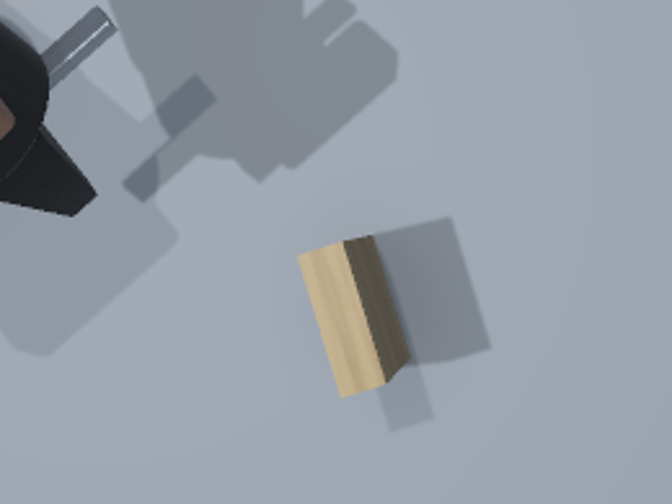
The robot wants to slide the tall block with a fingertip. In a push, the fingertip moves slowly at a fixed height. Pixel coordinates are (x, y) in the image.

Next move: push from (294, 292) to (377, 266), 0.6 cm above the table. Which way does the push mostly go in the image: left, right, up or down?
right

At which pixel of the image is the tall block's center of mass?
(357, 310)

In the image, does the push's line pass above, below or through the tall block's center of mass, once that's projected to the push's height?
Above it

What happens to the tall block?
It slides, and turns clockwise by about 40° (seen from above).
